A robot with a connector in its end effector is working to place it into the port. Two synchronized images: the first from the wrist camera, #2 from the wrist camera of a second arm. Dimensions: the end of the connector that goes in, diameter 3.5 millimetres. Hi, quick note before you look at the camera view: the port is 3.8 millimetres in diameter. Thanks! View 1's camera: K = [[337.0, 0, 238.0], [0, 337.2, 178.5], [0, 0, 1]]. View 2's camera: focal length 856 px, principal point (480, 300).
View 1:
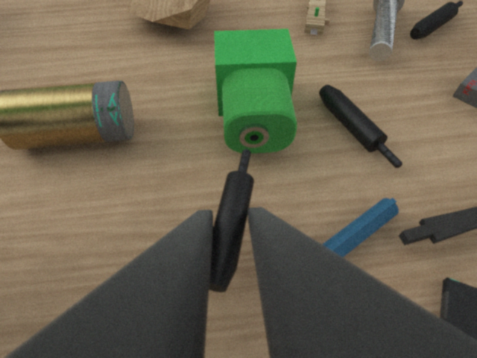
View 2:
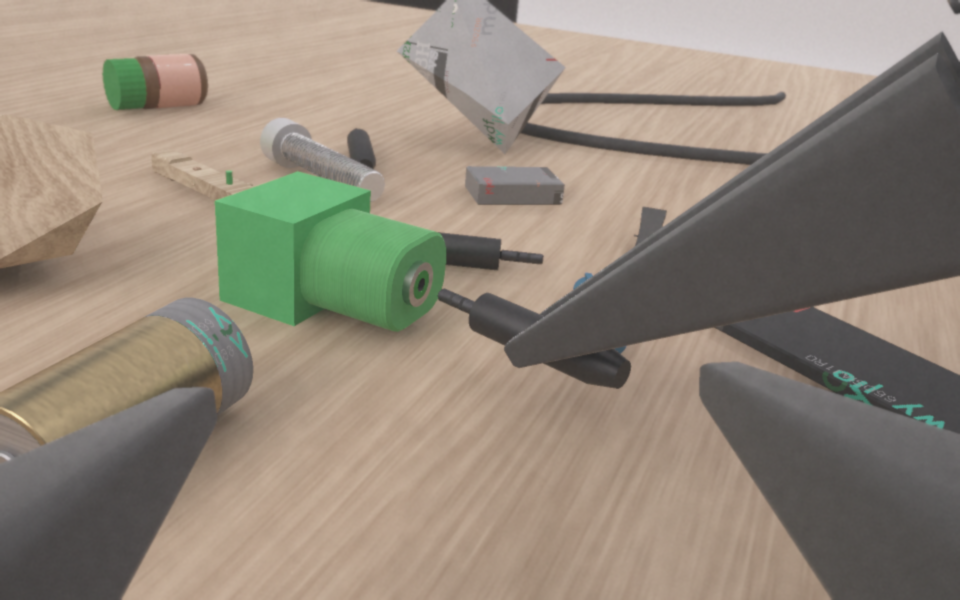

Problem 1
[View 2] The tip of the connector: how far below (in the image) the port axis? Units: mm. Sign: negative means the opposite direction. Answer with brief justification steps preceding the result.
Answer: Tip at (441, 294), port at (421, 284)
Gap along the axis ≈ 7.9 mm
Pushed straight in, it lands at (414, 286)
Its miss has a component of 3.2 px down in the image
Scale that way ≈ 3.84 px/mm
Offset = 3.2 / 3.84 = 0.8 mm
Final answer: 0.8
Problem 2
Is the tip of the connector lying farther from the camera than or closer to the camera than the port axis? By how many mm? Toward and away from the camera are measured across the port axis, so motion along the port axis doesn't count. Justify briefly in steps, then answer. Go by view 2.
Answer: View 2: tip at (441, 294), port at (421, 284)
View 1: tip at (246, 151), port at (254, 137)
Let g be the gap along the axis, d the offset away from view 2's camera, and s the offset downward in view 2
s ≈ 0.8 mm
In view 2 it looks 5.5 mm out along the axis: 0.89 g + 0.45 d = 5.5
In view 1 it looks -3.4 mm across the axis (right is positive): 0.83 d - 0.56 s = -3.4
Solving: g = 8.0 mm, d = -3.6 mm
Final answer: closer, 3.6 mm
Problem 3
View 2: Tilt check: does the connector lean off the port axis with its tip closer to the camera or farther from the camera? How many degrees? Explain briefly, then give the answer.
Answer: If it were straight, the connector would be seen about 65° from end-on
It's seen about 52° from end-on
Its rear end leans 65 - 52 = 13° closer to the camera, so its tip points farther from the camera
Final answer: farther, 13°
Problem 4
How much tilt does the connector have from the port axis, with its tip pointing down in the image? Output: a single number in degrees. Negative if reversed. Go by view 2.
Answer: -6
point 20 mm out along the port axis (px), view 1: (258, 177)
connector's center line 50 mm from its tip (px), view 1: (218, 273)
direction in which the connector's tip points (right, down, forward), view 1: [0.19, -0.78, 0.59]
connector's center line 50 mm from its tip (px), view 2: (605, 366)
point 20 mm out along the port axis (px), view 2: (489, 305)
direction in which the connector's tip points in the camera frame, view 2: [-0.75, -0.33, 0.57]
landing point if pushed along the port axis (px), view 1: (245, 136)
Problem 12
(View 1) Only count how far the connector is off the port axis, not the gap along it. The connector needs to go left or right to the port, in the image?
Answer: Right
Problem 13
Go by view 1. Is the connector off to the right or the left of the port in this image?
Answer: The left
